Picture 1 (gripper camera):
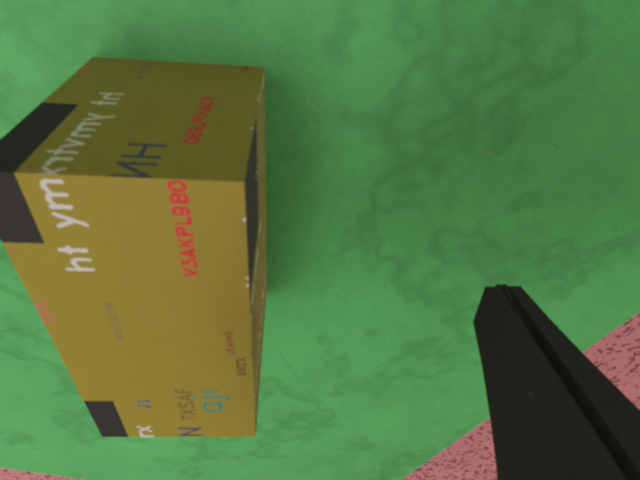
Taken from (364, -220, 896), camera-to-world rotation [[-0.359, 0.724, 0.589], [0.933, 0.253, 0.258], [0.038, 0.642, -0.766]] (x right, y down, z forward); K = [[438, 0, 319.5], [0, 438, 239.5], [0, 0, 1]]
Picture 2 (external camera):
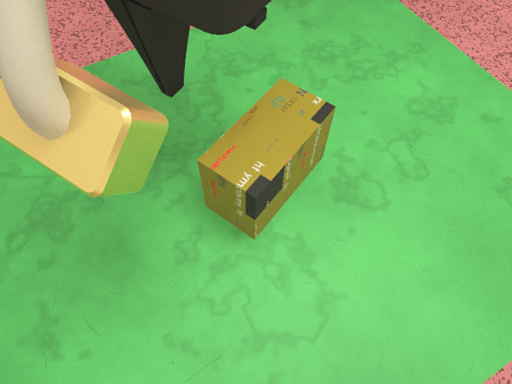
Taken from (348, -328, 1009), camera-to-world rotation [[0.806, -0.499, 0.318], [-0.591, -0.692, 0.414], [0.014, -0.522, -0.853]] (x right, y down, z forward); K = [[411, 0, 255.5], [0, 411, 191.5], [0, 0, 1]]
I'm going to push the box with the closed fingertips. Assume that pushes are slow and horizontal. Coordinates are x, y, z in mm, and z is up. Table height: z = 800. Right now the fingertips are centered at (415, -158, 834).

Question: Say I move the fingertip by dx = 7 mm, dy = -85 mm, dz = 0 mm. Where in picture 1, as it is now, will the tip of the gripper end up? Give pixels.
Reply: (62, 220)

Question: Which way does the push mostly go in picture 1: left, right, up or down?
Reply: left

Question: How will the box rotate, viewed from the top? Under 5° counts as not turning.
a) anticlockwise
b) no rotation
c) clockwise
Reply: a
